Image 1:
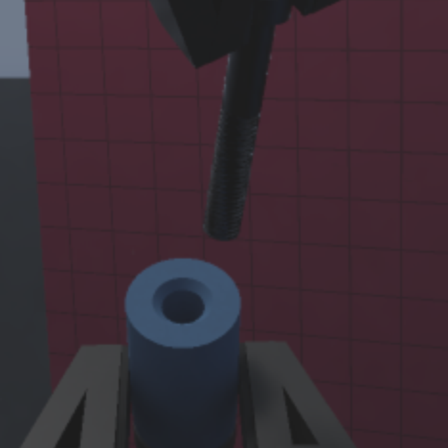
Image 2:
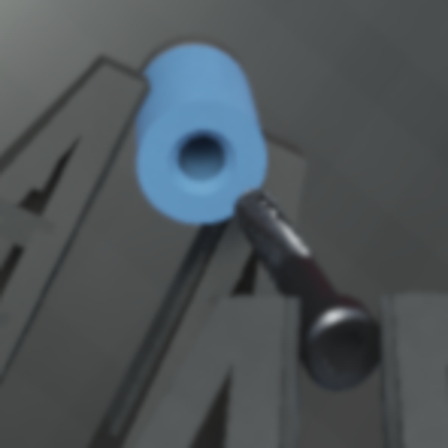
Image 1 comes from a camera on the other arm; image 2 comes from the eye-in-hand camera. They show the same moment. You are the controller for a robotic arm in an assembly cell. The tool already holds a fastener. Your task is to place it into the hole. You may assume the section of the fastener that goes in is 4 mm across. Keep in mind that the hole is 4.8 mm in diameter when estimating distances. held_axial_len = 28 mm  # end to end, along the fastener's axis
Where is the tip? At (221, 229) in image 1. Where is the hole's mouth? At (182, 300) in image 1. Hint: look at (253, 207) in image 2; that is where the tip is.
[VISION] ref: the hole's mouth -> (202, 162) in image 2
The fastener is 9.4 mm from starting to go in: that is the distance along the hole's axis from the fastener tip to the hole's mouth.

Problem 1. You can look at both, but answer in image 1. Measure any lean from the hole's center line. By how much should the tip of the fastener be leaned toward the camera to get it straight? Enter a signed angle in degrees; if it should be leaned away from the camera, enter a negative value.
-5°
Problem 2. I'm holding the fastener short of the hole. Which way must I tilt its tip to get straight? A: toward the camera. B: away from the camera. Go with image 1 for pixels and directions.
B
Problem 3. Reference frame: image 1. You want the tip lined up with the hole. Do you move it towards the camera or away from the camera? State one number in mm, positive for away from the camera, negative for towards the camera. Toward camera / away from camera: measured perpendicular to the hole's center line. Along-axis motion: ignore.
-1.2
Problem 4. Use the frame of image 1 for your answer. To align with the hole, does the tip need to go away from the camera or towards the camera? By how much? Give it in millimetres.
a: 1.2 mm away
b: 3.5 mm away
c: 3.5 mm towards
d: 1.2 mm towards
d
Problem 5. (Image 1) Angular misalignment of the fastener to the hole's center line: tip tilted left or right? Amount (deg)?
left, 7°
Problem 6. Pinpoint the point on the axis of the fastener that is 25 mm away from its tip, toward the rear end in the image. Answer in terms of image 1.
(256, 15)
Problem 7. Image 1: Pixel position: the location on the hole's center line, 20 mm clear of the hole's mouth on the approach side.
(180, 157)
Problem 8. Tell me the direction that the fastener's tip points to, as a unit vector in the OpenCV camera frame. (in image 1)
[-0.10, 0.88, 0.46]
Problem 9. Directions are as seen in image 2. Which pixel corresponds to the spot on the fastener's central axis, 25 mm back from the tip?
(331, 330)
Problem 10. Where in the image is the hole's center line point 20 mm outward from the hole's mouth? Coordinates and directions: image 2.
(215, 248)
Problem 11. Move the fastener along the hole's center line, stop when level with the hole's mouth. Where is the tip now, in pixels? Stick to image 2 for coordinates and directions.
(244, 170)
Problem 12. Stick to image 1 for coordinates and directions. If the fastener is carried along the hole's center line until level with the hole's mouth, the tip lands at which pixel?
(220, 292)
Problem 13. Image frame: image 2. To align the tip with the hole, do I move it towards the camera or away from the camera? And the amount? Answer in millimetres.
towards, 1.7 mm
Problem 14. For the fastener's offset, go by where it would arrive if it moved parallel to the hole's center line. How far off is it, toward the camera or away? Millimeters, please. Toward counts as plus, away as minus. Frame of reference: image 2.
-1.7 mm
